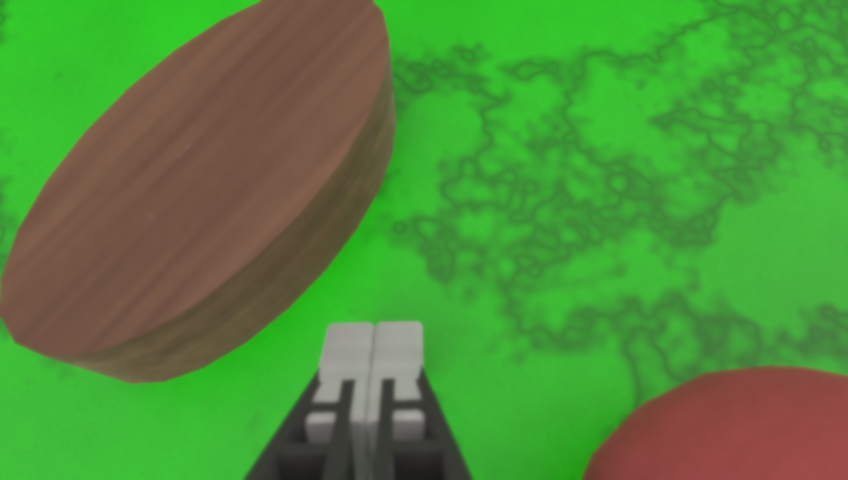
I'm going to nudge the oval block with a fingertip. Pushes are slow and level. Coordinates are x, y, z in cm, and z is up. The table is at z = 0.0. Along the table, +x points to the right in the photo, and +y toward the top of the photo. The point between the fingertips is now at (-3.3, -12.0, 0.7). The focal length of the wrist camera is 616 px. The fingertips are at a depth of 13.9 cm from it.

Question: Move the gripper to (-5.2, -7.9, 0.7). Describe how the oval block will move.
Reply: It slides, and turns counterclockwise by about 25° (seen from above).

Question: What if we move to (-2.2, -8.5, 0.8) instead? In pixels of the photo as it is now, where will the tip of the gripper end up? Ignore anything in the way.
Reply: (423, 210)
